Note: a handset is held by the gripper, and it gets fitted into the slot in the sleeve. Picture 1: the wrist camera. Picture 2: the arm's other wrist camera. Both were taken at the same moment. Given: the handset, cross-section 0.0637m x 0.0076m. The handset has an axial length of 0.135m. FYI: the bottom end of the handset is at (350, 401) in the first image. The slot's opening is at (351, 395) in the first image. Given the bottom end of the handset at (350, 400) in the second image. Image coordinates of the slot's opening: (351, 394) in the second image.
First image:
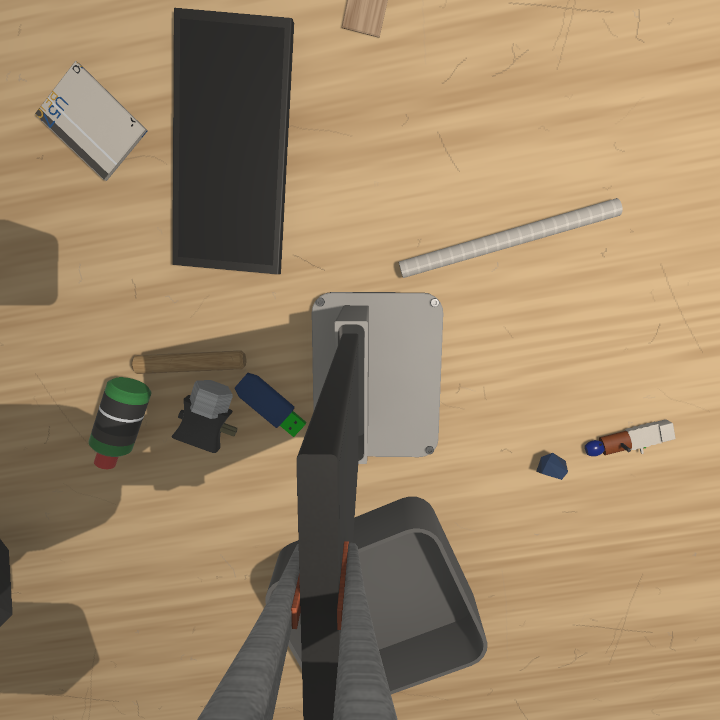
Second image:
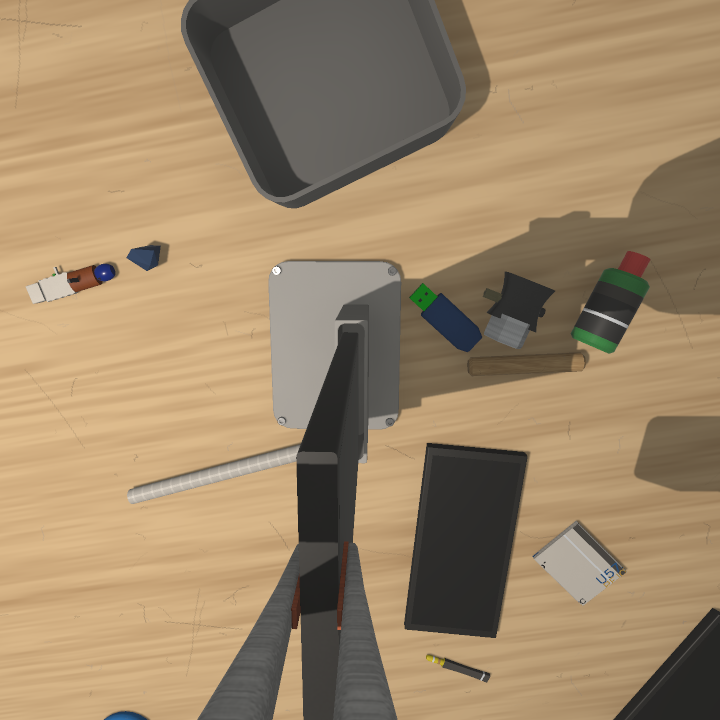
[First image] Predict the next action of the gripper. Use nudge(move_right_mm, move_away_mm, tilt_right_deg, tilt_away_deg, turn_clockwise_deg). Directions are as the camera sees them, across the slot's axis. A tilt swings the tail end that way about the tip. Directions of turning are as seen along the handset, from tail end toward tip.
nudge(0.0, 0.0, 0, 0, 0)
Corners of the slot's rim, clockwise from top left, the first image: (338, 324), (364, 324), (363, 461), (338, 460)
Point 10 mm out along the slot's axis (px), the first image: (350, 401)
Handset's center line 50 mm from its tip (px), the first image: (344, 442)
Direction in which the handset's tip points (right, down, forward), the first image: [0.03, -0.22, 0.98]
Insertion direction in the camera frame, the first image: [0.03, -0.22, 0.98]
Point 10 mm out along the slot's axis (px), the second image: (350, 400)
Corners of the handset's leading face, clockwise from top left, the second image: (341, 332), (358, 332), (358, 464), (342, 464)
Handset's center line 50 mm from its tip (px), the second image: (344, 441)
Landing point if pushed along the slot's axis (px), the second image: (351, 394)
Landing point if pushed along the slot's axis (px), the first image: (351, 395)
